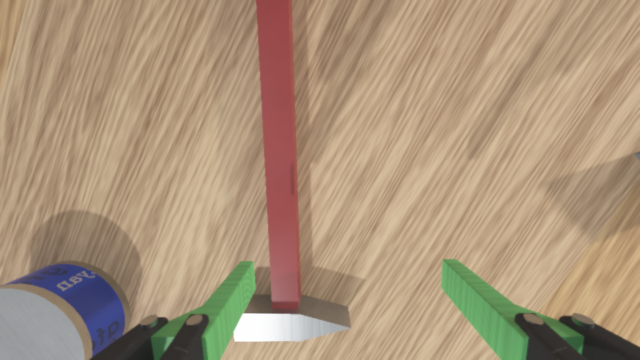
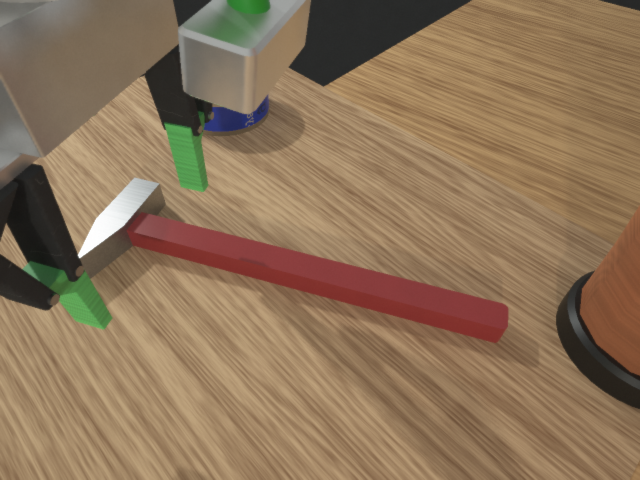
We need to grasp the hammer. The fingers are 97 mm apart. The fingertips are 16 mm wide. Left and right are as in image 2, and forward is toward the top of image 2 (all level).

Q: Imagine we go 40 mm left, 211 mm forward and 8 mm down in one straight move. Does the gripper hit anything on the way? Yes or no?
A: No
